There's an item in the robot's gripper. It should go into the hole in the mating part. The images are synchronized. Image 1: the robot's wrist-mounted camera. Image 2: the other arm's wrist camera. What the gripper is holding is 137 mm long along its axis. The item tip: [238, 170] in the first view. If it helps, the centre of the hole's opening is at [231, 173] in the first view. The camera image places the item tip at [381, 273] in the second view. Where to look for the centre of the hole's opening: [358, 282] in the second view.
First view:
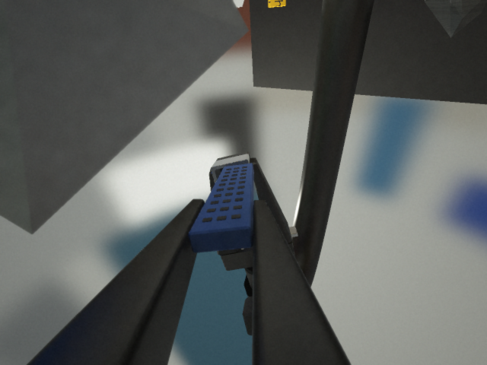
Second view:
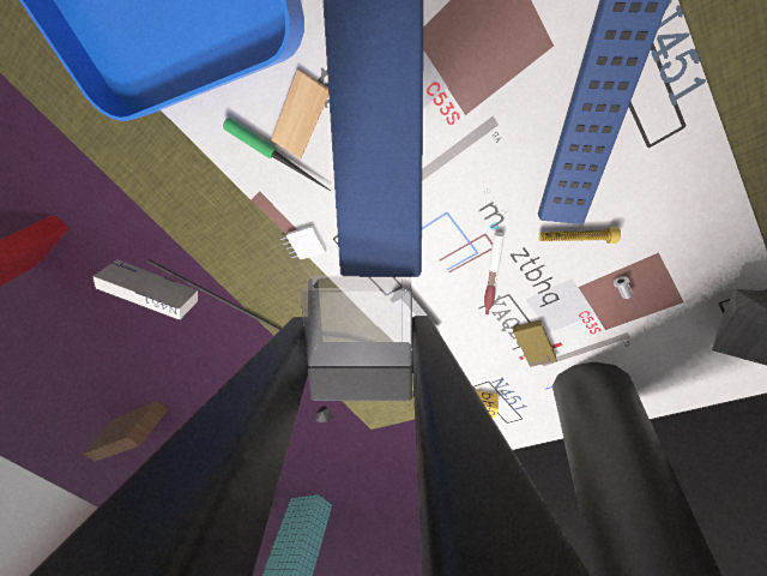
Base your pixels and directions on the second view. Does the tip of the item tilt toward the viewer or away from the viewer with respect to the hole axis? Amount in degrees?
0°
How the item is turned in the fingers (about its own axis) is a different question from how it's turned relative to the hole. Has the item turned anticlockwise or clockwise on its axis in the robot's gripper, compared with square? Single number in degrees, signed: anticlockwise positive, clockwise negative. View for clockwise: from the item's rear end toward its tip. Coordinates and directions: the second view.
8
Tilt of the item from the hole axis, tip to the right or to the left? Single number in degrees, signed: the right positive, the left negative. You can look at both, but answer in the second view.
0
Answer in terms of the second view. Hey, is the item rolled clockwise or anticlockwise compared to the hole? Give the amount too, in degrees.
Clockwise, 5°
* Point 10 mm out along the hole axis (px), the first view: [230, 175]
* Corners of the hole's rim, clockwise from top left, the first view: [214, 169], [245, 163], [248, 176], [217, 182]
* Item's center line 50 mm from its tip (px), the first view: [234, 185]
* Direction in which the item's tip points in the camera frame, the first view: [0.05, -0.31, 0.95]
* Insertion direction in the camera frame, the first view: [0.05, -0.31, 0.95]
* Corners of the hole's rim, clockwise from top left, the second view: [319, 277], [401, 276], [402, 287], [311, 288]
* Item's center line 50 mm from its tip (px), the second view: [377, 137]
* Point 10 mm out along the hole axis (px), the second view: [357, 257]
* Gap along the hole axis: 2.8 mm
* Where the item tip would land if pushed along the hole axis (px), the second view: [381, 280]
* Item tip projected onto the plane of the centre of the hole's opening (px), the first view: [238, 169]
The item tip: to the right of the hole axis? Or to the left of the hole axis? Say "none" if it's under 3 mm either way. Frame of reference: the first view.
Right
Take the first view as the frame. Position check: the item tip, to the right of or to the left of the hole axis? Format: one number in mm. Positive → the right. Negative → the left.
6.9
